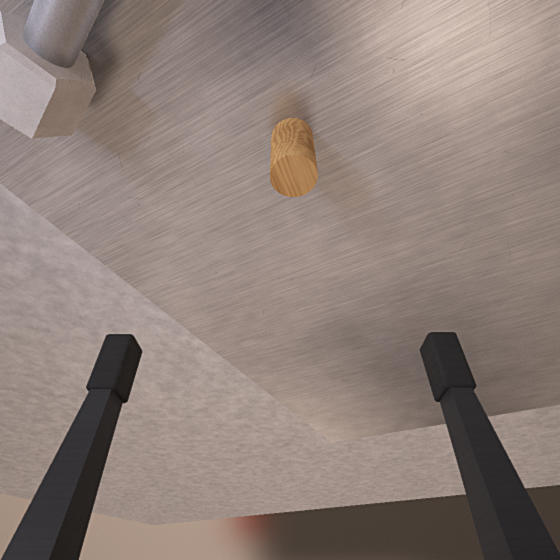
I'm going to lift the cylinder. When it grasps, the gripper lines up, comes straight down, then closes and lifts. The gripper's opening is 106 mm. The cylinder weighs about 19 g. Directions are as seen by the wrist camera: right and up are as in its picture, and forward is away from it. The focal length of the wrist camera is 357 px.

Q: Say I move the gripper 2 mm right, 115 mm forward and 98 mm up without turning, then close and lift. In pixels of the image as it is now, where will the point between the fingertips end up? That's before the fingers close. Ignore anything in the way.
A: (283, 171)

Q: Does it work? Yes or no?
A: No

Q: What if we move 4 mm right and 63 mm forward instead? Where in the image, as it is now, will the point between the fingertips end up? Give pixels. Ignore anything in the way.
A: (287, 322)

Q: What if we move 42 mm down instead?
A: (280, 455)

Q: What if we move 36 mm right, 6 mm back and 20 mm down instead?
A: (380, 401)

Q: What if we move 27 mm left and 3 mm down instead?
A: (207, 350)

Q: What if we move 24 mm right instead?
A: (344, 342)

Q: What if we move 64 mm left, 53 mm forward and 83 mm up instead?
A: (157, 165)

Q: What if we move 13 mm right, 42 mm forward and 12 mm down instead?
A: (306, 351)

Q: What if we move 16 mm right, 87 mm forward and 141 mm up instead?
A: (305, 89)
